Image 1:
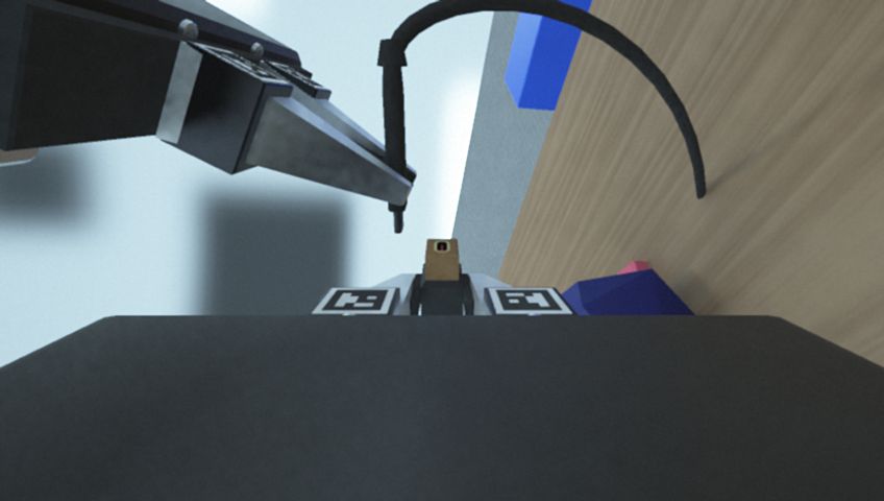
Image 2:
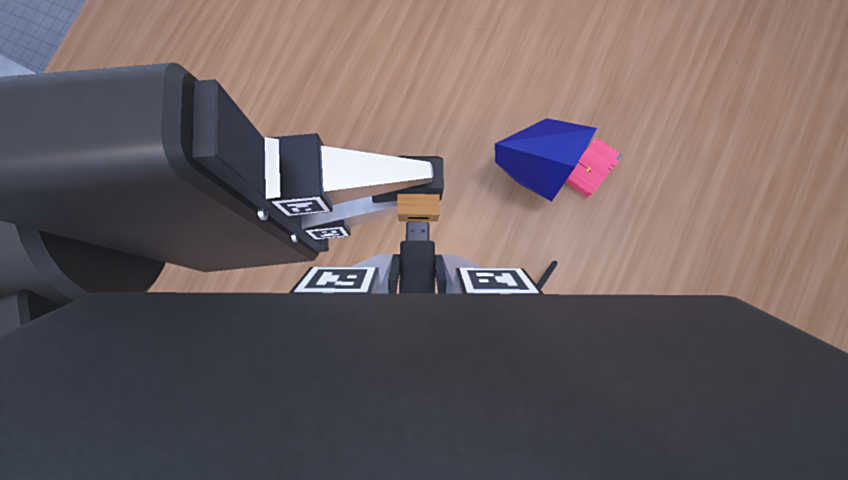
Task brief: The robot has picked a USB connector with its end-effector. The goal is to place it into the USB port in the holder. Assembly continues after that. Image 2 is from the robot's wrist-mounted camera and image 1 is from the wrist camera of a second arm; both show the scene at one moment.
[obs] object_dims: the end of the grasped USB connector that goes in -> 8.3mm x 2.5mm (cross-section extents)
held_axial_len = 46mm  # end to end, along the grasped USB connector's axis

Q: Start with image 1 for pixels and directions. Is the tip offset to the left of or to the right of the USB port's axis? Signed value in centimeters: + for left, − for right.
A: 1.33
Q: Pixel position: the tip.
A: [399, 229]
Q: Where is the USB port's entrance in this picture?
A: [442, 246]
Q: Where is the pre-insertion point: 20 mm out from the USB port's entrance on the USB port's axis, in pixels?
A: [442, 182]
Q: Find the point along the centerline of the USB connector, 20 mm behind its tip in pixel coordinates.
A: [396, 164]
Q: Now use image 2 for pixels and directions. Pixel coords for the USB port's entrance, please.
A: [418, 218]
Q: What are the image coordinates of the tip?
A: [417, 222]
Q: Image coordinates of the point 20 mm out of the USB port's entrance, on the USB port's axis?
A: [418, 269]
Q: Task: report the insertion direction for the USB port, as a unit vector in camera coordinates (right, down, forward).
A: [0.00, -0.97, 0.23]
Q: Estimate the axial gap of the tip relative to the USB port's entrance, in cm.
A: 0.55
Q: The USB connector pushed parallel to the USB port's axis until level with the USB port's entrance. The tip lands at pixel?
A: [417, 207]
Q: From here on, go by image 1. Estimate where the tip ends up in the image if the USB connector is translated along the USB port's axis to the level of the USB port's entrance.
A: [399, 246]
